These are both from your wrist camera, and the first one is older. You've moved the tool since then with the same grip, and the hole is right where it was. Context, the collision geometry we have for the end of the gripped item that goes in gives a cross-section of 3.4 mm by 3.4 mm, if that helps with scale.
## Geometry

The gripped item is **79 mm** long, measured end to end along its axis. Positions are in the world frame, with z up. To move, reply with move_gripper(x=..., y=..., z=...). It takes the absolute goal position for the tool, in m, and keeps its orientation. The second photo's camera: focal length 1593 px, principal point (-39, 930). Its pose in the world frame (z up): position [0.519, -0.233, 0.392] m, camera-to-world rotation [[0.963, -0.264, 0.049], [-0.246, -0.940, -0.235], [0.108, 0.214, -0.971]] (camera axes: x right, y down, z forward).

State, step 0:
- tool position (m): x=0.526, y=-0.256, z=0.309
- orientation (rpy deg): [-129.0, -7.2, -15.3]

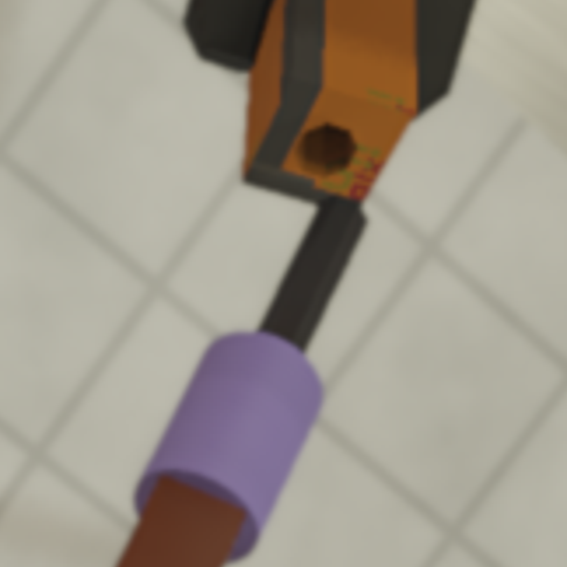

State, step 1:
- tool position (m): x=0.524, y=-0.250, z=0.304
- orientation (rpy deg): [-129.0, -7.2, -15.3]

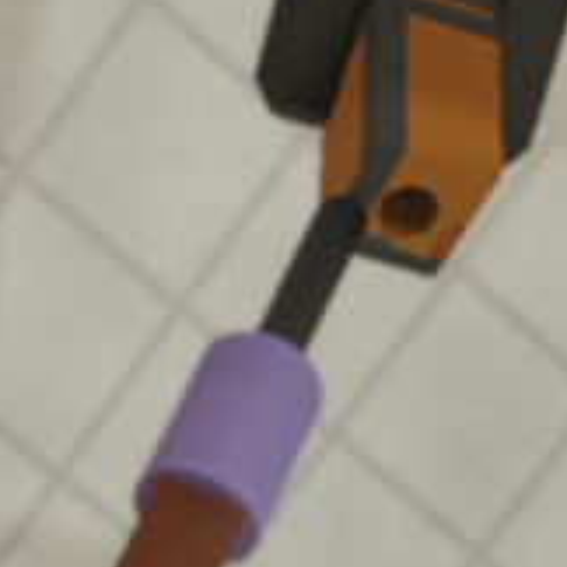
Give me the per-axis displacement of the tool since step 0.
x=-0.002, y=0.006, z=-0.005
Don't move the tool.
move_gripper(x=0.524, y=-0.250, z=0.304)
